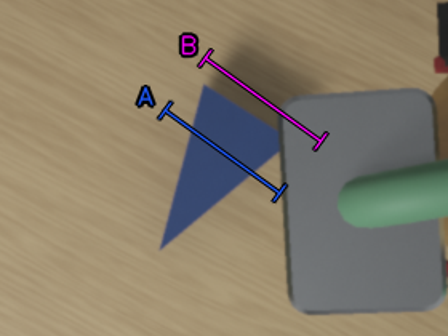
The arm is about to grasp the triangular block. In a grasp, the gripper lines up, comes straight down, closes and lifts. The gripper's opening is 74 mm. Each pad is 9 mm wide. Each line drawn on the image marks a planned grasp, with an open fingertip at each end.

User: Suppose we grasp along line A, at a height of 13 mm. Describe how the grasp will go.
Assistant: It's held firmly, and lifts cleanly.
